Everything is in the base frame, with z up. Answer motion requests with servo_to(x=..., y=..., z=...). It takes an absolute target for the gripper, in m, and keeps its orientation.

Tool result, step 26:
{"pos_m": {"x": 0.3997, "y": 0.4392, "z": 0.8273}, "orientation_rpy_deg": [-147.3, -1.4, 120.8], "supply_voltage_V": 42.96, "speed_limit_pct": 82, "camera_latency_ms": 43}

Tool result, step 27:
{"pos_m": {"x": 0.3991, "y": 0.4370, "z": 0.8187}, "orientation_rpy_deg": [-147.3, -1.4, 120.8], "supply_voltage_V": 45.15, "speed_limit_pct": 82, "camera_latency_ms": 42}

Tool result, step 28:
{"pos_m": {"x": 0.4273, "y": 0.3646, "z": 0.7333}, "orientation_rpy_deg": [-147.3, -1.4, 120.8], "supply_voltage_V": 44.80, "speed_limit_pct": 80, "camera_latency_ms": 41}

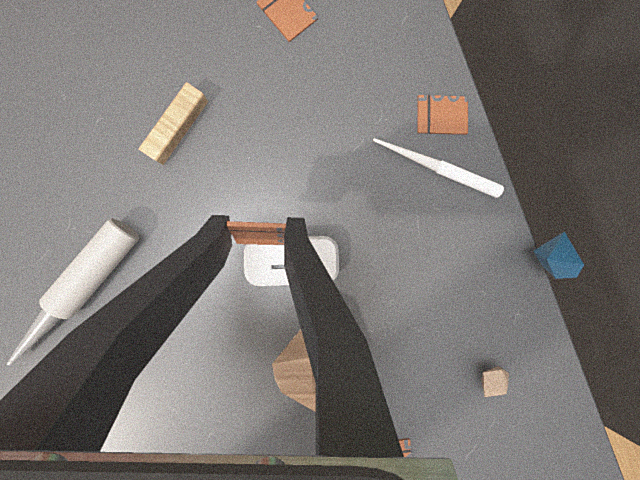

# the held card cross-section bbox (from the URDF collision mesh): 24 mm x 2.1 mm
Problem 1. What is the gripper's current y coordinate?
0.3646 m
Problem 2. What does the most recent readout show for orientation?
[-147.3, -1.4, 120.8]
